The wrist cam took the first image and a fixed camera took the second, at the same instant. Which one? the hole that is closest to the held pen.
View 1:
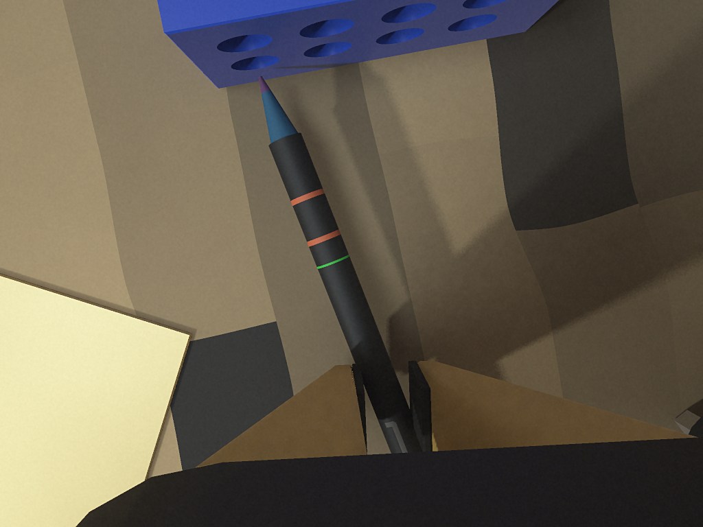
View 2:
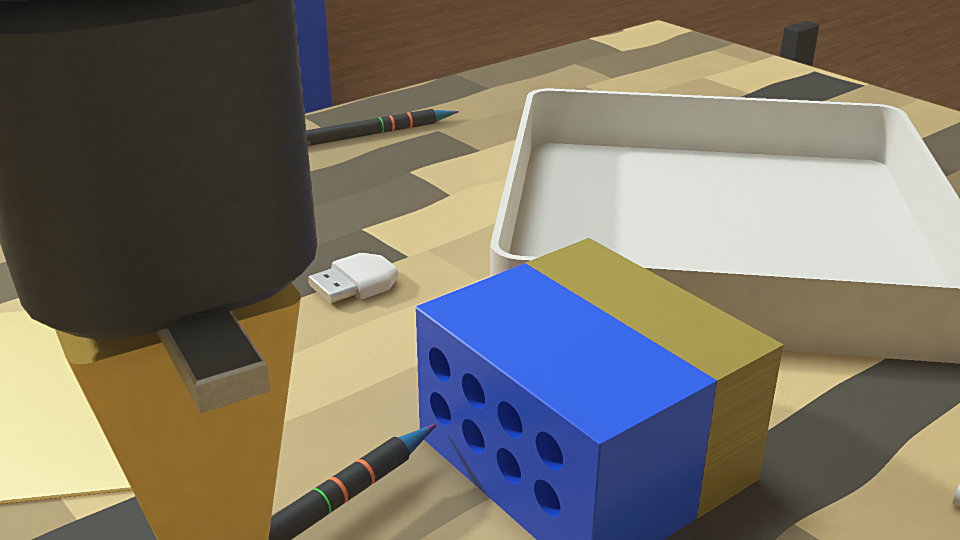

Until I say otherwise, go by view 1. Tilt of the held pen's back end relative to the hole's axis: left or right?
right

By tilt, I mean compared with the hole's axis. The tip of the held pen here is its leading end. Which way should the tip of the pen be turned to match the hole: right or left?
Right

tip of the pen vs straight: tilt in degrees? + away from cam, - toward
+2°

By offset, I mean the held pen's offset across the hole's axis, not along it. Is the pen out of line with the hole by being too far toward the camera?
No

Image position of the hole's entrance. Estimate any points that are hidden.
[255, 63]

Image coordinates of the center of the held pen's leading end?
[260, 76]

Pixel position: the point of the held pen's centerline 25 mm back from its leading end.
[304, 189]

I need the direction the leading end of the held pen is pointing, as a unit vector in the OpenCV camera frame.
[-0.36, -0.93, -0.08]

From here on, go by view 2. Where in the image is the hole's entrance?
[440, 408]

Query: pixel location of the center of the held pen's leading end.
[435, 424]

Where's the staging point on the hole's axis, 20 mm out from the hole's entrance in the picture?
[378, 437]

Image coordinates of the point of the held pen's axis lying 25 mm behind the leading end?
[368, 469]

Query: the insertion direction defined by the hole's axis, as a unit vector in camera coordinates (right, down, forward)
[0.79, -0.30, 0.53]

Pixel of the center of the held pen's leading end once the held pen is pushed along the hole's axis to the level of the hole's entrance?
[440, 422]

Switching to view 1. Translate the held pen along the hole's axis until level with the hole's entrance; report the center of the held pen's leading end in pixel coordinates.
[258, 68]

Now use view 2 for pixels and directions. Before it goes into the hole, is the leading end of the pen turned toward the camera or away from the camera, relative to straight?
away

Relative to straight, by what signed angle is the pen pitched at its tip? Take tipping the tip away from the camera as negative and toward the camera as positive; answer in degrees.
-8°

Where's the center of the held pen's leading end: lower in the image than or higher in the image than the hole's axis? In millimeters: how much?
3.4 mm lower
